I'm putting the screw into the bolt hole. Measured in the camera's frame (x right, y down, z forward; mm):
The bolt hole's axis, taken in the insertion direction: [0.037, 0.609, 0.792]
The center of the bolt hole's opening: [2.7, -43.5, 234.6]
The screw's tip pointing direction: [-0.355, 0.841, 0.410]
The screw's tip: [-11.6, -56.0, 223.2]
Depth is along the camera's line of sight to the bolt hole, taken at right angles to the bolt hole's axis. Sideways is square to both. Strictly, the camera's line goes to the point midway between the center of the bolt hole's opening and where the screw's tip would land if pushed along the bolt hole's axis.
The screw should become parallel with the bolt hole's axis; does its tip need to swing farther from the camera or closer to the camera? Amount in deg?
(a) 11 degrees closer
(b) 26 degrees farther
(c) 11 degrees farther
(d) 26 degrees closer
b
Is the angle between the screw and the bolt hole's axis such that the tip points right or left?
left
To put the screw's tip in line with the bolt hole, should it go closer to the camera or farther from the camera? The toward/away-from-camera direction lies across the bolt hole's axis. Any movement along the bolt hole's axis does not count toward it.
closer
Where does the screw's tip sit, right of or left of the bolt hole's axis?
left
